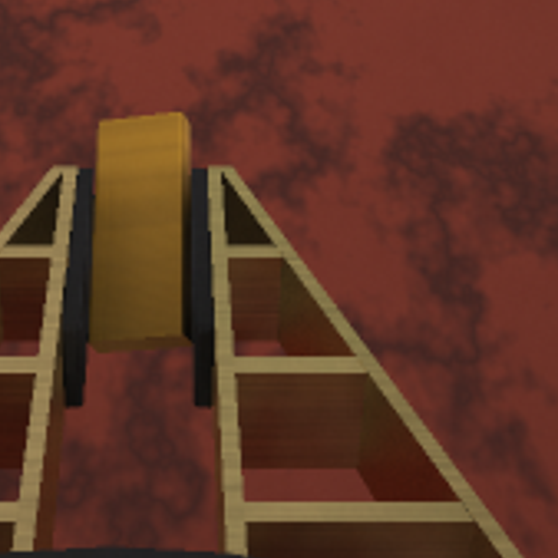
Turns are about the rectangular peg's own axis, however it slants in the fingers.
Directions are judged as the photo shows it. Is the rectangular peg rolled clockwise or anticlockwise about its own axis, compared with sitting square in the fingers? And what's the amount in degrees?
Anticlockwise, 15 degrees
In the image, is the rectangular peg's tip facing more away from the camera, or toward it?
Away
